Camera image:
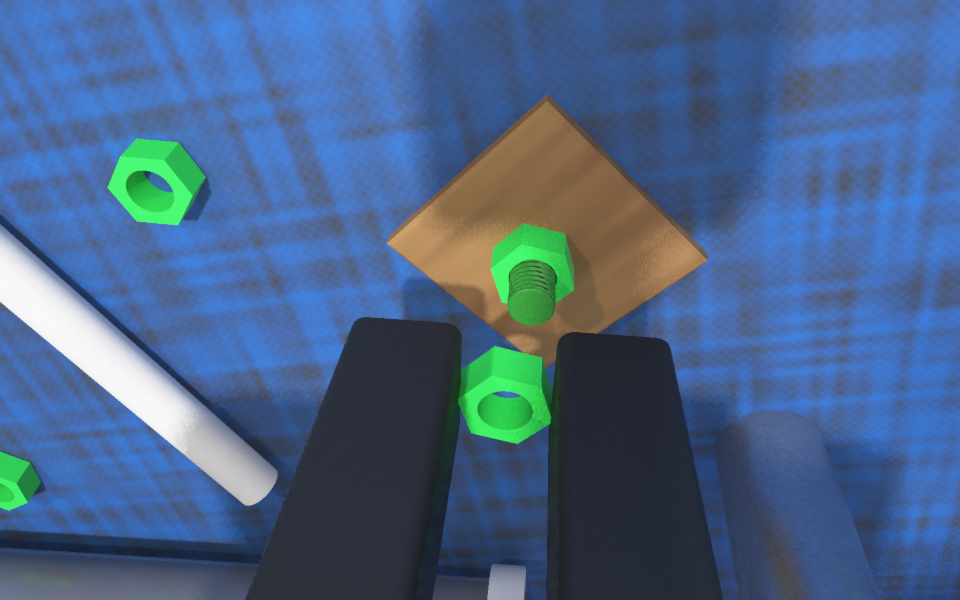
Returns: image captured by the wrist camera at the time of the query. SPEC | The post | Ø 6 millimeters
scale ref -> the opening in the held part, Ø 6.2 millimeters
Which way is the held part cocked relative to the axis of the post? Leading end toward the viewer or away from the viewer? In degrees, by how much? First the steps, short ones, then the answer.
If it were straight, the held part would be seen about 44° from end-on
It's seen about 44° from end-on
Its rear end leans 44 - 44 = 0°
Answer: 0°
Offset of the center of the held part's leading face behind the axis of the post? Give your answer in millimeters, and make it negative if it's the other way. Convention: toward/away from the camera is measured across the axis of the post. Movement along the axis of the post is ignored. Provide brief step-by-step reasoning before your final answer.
Leading end at x=507, y=379, post at x=531, y=308
Gap along the axis ≈ 8.3 mm
Pushed straight on, it lands at x=511, y=333
Its miss has a component of 26.1 px away from the viewer
Scale that way ≈ 6.23 px/mm
Offset = 26.1 / 6.23 = 4.2 mm
Answer: 4.2
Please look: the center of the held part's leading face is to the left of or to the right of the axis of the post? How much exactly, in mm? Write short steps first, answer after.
Leading end at x=507, y=379, post at x=531, y=308
Gap along the axis ≈ 8.3 mm
Pushed straight on, it lands at x=511, y=333
Its miss has a component of 18.0 px to the left
Scale that way ≈ 8.11 px/mm
Offset = 18.0 / 8.11 = 2.2 mm
Answer: 2.2 mm left
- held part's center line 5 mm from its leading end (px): x=505, y=410
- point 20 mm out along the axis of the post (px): x=524, y=431
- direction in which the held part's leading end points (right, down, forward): [0.08, -0.62, 0.78]
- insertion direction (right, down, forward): [0.08, -0.62, 0.78]
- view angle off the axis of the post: 39°
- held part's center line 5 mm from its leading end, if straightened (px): x=505, y=410
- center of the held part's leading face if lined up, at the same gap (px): x=528, y=354
